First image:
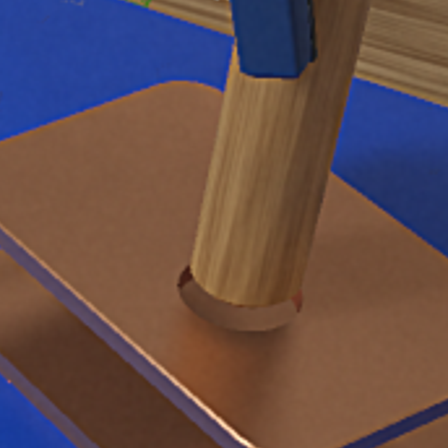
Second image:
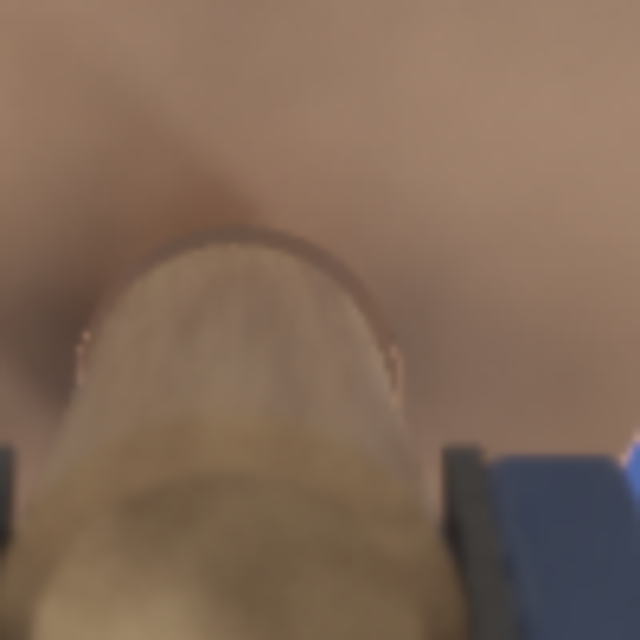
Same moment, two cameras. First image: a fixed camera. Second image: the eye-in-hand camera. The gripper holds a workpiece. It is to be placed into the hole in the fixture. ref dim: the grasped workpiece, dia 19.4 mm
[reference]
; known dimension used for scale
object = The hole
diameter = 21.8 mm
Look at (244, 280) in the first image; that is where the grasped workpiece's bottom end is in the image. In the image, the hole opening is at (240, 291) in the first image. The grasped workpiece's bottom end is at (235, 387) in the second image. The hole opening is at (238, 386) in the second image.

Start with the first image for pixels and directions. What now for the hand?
It's lined up and straight, so push it straight in.
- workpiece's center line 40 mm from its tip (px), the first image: (286, 88)
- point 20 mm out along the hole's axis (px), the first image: (259, 200)
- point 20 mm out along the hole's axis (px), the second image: (239, 440)
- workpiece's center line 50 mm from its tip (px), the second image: (230, 557)
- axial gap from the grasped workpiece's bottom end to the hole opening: 2.5 mm
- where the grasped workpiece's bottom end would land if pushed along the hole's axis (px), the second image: (235, 381)
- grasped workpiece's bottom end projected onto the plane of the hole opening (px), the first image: (242, 291)

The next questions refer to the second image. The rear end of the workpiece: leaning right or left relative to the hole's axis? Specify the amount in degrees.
0 degrees

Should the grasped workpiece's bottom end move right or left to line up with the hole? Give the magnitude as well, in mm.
right, 0.2 mm

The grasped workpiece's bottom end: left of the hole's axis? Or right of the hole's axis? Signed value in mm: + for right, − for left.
-0.2
